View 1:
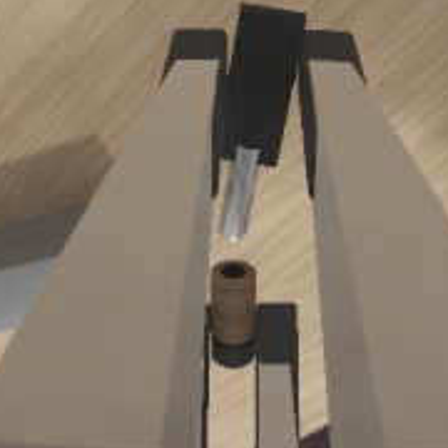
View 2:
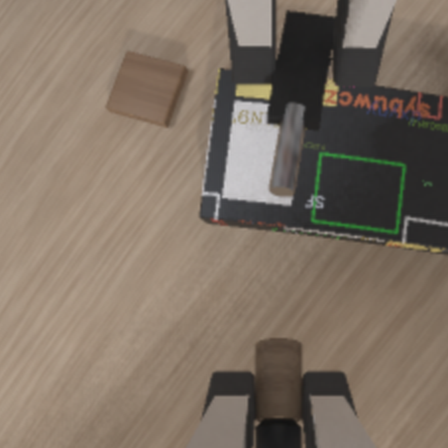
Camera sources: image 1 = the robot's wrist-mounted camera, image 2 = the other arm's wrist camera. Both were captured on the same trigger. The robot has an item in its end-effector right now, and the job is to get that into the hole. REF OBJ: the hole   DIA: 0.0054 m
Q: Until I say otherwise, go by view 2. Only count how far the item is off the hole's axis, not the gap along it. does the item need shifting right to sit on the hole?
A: no

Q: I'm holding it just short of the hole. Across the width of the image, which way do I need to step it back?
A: To the left.

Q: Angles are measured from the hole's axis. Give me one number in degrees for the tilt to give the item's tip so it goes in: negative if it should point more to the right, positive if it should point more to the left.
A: -9°

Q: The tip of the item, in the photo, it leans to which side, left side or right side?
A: left

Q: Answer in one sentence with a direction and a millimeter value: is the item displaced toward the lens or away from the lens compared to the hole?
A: It is displaced 22 mm toward the lens.

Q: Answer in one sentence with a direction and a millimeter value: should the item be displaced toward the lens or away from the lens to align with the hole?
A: It should be displaced 22 mm away from the lens.

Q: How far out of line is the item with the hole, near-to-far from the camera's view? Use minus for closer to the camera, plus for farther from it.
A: -22 mm
